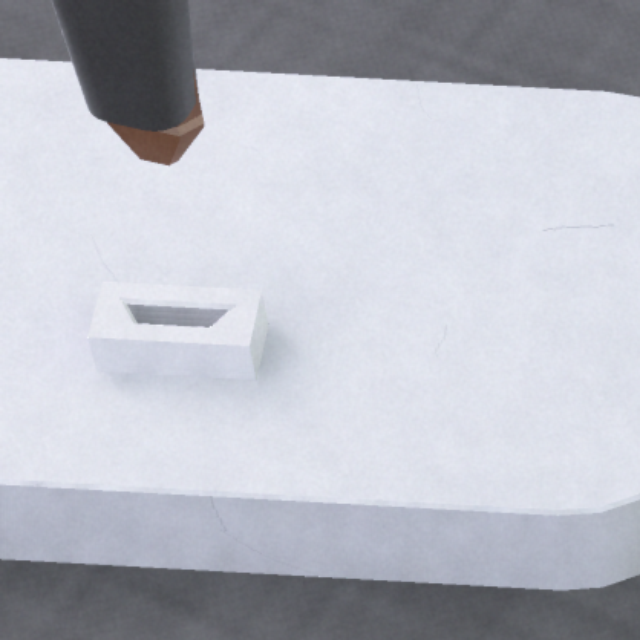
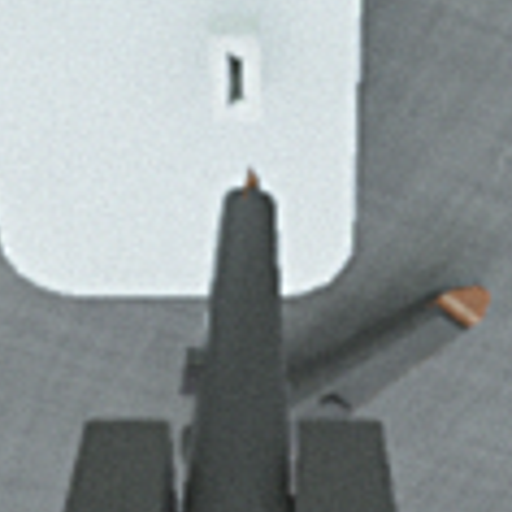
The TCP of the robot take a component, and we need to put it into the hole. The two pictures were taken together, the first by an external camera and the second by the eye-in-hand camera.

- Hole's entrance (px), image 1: [175, 313]
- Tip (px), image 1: [156, 159]
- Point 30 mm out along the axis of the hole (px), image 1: [109, 31]
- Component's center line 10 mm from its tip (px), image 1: [133, 57]
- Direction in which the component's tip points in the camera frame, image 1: [-0.03, 0.60, 0.80]
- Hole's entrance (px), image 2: [235, 80]
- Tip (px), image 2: [248, 175]
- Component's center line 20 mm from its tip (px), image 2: [243, 303]
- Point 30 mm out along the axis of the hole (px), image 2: [227, 253]
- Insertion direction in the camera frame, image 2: [0.00, -0.75, 0.66]
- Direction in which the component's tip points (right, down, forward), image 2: [0.00, -0.75, 0.66]
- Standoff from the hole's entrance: 19.6 mm
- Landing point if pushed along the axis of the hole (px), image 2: [252, 66]
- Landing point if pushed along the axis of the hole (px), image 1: [196, 334]
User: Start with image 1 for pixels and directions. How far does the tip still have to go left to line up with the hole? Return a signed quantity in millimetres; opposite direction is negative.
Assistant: 1.2
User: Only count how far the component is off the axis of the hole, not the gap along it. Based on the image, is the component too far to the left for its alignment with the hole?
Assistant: No
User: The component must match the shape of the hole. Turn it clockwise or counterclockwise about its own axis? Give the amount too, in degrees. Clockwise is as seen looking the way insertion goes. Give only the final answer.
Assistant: 13° counterclockwise
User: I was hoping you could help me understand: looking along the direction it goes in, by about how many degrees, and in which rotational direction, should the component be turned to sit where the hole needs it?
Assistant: 13° counterclockwise
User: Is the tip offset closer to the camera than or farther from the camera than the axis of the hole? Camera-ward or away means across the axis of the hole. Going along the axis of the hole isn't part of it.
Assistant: Closer
